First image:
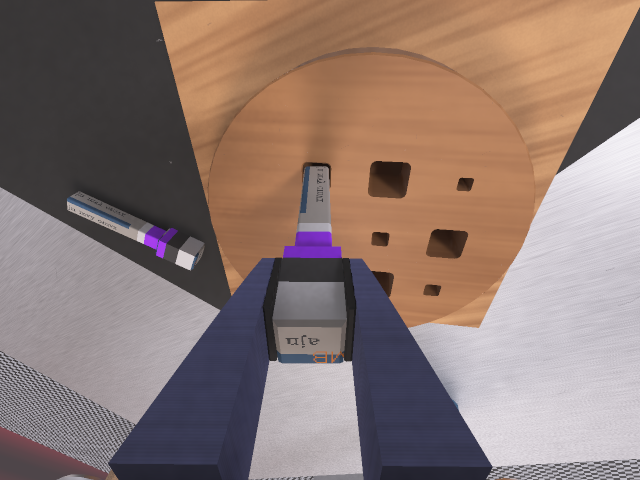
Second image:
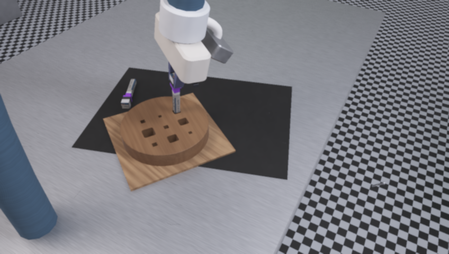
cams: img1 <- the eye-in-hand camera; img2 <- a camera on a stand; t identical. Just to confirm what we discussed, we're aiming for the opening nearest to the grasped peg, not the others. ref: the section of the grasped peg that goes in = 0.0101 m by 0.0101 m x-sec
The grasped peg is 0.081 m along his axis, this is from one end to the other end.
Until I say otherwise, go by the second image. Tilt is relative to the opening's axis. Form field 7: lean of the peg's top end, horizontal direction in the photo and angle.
Right, 3°
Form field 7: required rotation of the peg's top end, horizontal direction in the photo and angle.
Left, 3°
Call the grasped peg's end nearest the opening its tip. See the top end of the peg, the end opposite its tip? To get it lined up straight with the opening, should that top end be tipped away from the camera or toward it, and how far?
Away from the camera, 7 degrees.
